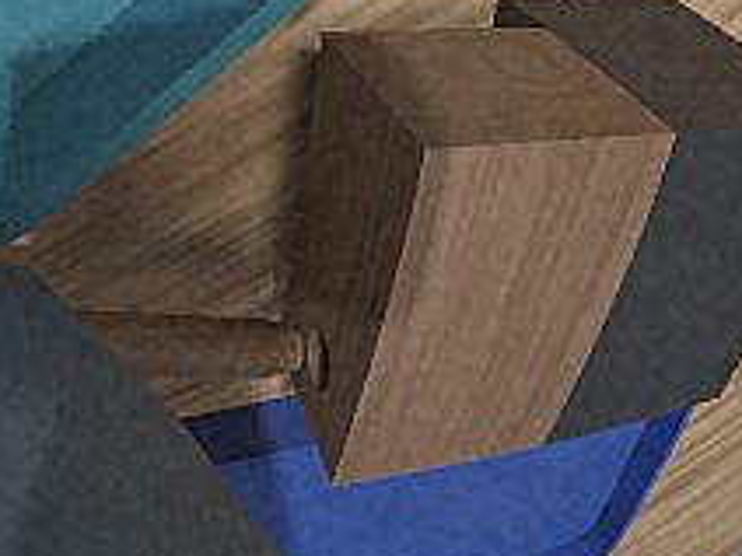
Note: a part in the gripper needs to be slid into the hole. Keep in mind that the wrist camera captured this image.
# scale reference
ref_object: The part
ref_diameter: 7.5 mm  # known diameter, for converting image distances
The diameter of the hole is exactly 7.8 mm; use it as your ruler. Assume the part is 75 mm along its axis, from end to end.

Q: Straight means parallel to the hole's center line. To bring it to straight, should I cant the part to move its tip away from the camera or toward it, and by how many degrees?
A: Tip toward the camera, 7°
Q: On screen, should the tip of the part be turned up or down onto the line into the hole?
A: up
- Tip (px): [294, 349]
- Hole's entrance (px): [318, 360]
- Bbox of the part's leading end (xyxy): [286, 329, 303, 370]
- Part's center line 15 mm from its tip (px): [179, 346]
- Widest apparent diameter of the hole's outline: 64 px
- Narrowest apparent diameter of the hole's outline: 21 px
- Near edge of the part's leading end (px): [303, 348]
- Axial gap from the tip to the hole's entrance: 2.5 mm
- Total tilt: 10°
